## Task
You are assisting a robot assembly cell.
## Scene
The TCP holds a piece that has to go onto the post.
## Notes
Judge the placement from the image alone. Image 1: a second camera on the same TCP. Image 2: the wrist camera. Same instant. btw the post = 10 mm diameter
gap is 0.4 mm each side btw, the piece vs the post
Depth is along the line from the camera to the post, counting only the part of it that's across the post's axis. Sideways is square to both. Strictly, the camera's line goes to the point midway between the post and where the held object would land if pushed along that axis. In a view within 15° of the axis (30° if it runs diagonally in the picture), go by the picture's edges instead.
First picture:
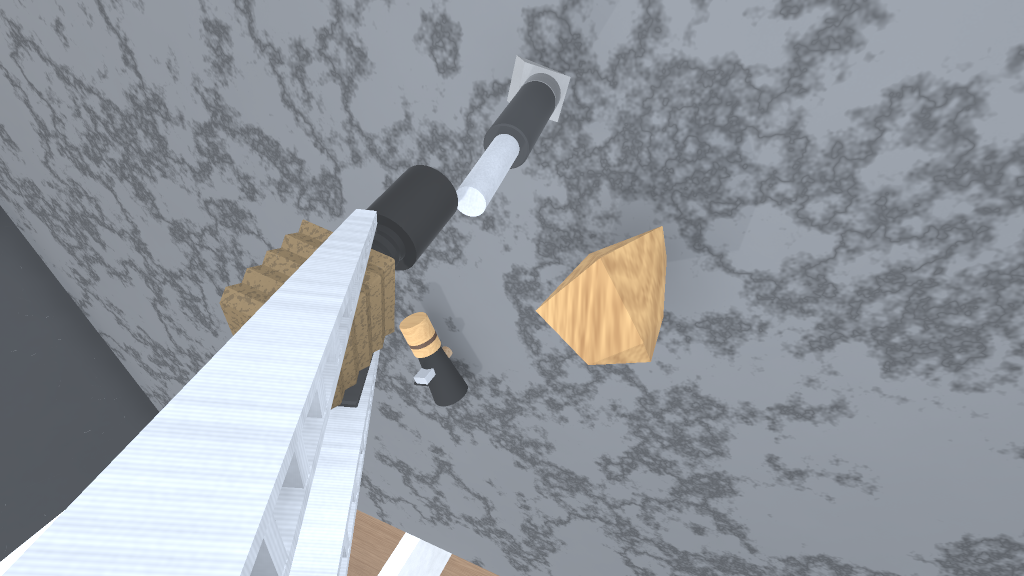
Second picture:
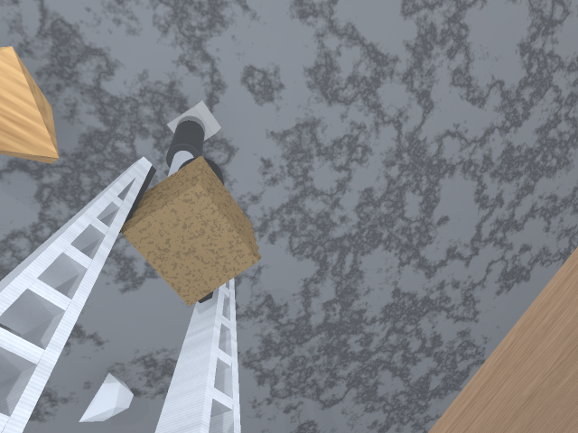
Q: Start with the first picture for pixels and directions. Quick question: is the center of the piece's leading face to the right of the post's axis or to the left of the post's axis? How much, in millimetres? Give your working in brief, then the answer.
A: Leading end at [430, 192], post at [469, 201]
Gap along the axis ≈ 2.4 mm
Pushed straight on, it lands at [433, 188]
Its miss has a component of 37.0 px left
Scale that way ≈ 3.48 px/mm
Offset = 37.0 / 3.48 = 10.6 mm
=> 10.6 mm left

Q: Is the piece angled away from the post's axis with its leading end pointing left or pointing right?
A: Right

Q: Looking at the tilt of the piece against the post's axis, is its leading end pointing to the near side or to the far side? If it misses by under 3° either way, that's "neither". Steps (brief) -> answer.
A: If it were straight, the piece would be seen about 38° from end-on
It's seen about 45° from end-on
Its rear end leans 45 - 38 = 7° to the far side, so its leading end points to the near side
=> Near side
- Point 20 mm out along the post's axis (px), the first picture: [444, 239]
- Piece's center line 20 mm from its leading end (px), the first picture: [394, 232]
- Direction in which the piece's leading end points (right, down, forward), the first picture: [0.36, -0.66, 0.66]
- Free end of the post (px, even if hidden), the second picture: [176, 191]
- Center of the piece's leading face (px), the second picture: [200, 179]
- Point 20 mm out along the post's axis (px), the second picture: [171, 214]
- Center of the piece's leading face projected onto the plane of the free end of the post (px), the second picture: [200, 177]
